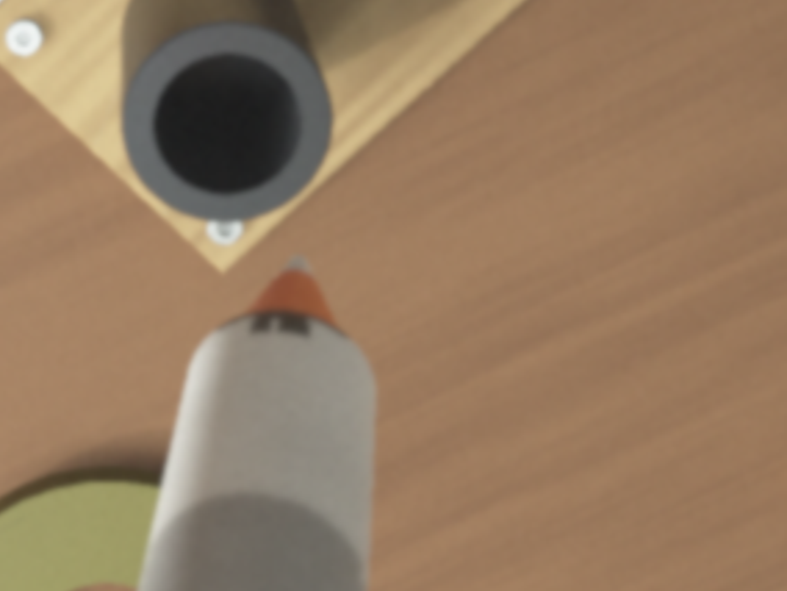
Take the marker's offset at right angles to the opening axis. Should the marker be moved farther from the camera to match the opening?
No
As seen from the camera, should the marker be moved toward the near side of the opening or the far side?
near
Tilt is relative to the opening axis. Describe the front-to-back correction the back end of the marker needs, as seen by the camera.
Leaning toward the camera
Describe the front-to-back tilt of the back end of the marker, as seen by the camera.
Leaning away from the camera
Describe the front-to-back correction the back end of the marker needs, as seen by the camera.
Leaning toward the camera
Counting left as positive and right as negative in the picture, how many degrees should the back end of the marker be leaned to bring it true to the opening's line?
-9.6°
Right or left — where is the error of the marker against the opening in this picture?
Right
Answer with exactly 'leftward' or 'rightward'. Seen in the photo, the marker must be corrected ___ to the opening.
leftward
